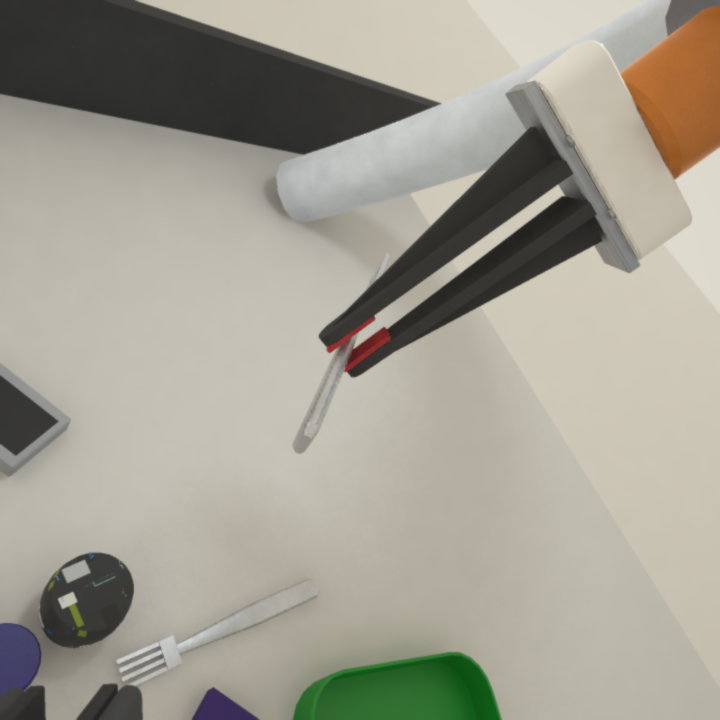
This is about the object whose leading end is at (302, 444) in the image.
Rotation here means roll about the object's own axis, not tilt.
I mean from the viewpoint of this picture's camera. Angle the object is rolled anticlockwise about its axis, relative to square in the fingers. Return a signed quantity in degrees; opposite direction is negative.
24.2
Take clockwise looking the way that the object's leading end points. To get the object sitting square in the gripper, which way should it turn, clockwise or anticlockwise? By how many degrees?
Anticlockwise, 24.2°
